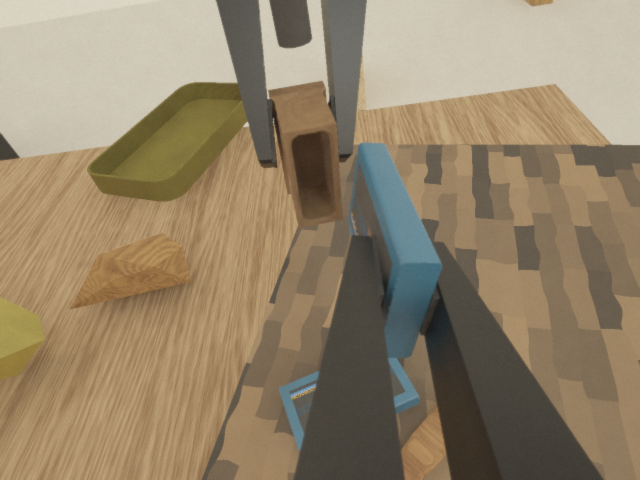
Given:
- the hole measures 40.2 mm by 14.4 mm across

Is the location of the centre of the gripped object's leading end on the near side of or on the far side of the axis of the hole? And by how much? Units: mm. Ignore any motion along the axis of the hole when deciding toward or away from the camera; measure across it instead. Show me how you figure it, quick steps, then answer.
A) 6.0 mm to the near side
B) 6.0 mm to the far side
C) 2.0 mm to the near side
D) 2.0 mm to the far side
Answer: Tip at (365,186), hole at (315,181)
Gap along the axis ≈ 7.0 mm
Pushed straight in, it lands at (361,176)
Its miss has a component of 12.2 px to the far side
Scale that way ≈ 2.04 px/mm
Offset = 12.2 / 2.04 = 6.0 mm
Answer: B

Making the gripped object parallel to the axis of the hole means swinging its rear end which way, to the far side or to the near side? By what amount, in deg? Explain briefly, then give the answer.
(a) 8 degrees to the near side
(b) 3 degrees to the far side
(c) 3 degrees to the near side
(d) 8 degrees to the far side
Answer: If it were straight, the gripped object would be seen about 40° from end-on
It's seen about 32° from end-on
Its rear end leans 40 - 32 = 8° to the near side, so its tip points to the far side
Answer: d

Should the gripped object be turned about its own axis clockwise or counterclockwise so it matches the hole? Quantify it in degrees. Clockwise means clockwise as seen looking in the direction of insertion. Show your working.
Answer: Across its tip, its midline runs from (352,186) to (378,187)
Matched to the hole, that would run from (352,188) to (378,185)
So it's rolled about 10° clockwise
Answer: counterclockwise, 10 degrees

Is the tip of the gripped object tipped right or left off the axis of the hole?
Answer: right

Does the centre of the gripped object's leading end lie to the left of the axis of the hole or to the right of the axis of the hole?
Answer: right

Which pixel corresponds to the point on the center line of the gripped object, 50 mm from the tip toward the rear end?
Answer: (393,274)

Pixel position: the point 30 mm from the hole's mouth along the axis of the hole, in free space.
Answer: (331,232)

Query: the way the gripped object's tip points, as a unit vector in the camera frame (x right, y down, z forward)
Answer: [-0.07, -0.62, 0.78]
